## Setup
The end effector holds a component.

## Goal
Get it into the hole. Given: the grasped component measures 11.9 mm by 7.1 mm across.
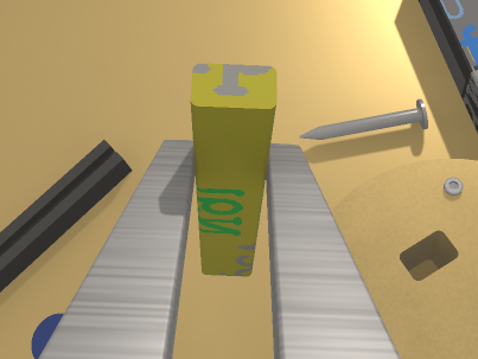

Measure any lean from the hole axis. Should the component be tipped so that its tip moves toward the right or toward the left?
Its tip should move toward the right.
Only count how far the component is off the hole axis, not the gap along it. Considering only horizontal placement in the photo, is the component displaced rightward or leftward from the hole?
It's displaced leftward.
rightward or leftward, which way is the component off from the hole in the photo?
leftward
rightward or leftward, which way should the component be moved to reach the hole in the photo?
rightward
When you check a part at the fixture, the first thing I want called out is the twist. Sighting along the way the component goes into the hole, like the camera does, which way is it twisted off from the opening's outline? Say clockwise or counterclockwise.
clockwise
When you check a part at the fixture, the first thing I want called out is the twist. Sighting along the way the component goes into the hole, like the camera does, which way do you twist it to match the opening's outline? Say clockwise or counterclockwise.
counterclockwise
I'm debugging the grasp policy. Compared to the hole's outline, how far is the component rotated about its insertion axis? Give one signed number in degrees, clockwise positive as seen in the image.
31°
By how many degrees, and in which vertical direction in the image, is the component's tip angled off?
3° down
